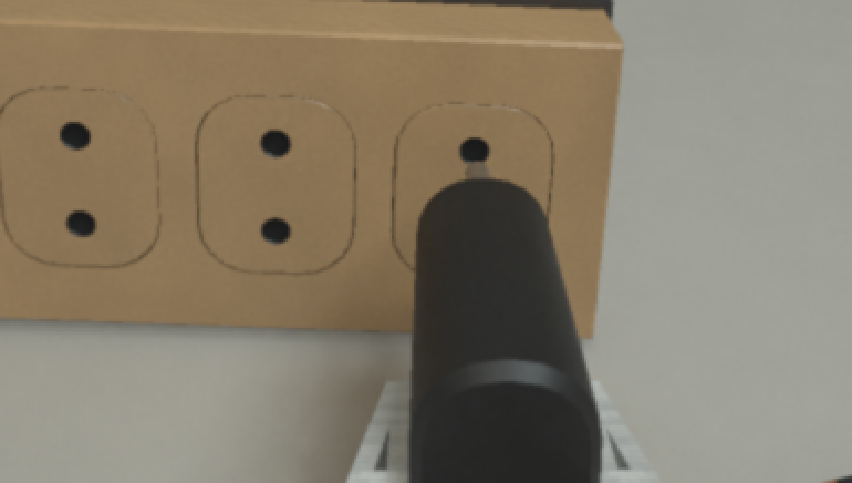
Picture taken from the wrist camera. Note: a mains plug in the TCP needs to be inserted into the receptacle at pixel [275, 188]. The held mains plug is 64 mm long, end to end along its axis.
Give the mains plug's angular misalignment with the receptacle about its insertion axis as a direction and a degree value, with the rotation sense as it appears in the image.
anticlockwise 2 deg
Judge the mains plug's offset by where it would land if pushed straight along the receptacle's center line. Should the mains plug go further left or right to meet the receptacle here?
left
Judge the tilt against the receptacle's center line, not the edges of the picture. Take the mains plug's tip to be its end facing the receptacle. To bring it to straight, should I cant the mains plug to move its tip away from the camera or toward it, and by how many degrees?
Tip toward the camera, 4°
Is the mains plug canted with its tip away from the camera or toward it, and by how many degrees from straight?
Tip away from the camera, 4°
